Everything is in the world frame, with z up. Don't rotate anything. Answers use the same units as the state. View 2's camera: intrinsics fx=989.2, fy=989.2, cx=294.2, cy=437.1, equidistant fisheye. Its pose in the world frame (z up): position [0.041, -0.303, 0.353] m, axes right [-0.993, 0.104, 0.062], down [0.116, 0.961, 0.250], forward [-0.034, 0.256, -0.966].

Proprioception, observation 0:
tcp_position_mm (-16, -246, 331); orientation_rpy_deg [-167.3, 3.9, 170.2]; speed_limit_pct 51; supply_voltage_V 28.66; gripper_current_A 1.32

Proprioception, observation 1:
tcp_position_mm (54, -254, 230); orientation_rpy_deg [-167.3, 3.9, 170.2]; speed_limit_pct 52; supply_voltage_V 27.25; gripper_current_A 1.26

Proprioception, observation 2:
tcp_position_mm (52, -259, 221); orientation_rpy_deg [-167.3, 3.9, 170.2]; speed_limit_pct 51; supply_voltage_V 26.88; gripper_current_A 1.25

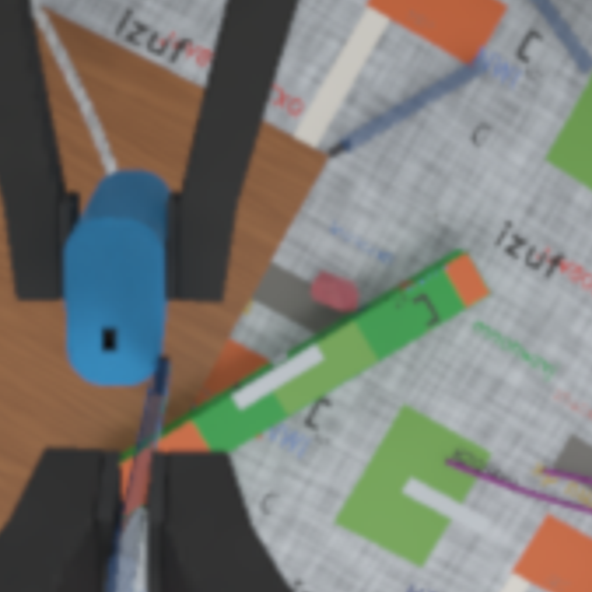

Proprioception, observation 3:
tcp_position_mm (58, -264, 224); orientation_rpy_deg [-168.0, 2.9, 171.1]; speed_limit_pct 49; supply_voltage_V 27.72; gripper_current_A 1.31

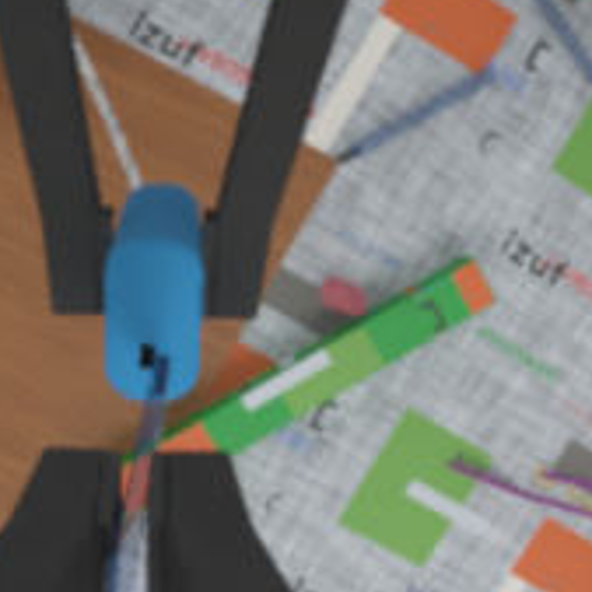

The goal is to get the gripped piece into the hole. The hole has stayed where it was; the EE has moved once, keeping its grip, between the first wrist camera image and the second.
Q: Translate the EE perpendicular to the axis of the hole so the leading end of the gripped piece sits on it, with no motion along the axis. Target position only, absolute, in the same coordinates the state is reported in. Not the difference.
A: (61, -264, 224)

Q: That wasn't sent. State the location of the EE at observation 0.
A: (-16, -246, 331)

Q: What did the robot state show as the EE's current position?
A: (58, -264, 224)

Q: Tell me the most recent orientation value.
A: [-168.0, 2.9, 171.1]
